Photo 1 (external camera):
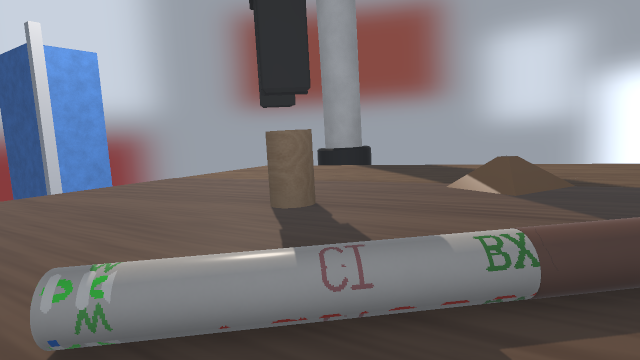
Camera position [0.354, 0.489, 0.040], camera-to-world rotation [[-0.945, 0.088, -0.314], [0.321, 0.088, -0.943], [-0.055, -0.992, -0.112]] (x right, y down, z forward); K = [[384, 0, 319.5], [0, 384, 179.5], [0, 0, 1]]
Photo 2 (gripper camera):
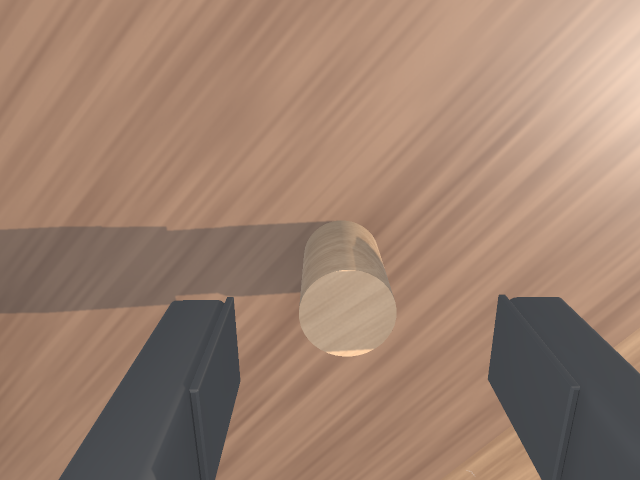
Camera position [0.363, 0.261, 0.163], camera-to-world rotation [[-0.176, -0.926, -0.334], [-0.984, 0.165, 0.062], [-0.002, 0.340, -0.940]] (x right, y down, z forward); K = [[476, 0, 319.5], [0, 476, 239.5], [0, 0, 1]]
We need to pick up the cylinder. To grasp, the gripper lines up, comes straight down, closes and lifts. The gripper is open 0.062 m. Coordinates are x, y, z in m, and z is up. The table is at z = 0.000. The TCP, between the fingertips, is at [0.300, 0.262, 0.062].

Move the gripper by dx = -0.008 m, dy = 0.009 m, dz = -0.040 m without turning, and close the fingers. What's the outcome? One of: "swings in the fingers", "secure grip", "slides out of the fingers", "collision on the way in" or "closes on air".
secure grip

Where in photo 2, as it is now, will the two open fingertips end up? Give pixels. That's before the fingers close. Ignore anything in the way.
[237, 300] and [425, 298]
